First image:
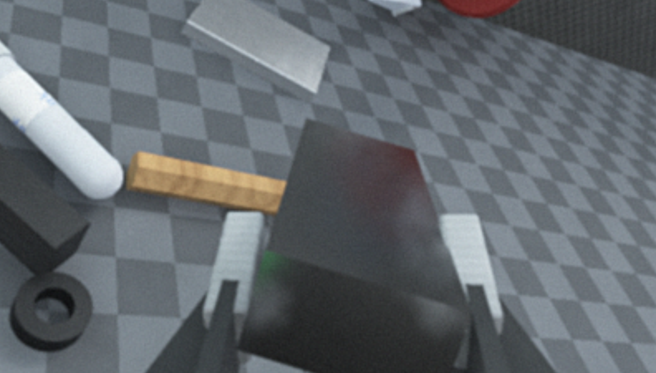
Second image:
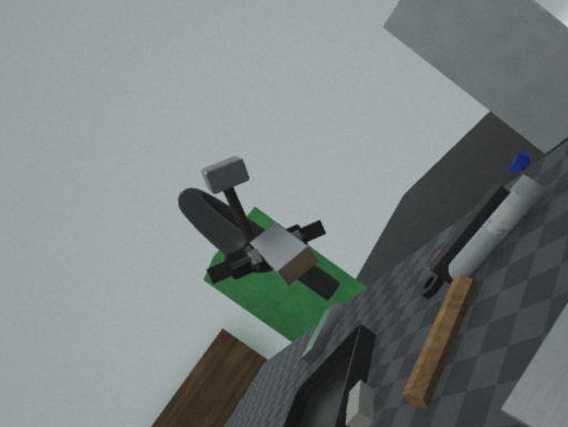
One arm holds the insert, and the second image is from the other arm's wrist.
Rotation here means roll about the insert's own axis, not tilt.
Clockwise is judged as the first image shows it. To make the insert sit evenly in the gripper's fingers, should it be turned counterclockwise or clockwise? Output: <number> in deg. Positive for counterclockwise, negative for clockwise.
16
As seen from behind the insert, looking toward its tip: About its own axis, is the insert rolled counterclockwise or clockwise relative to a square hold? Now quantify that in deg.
Clockwise, 16 degrees
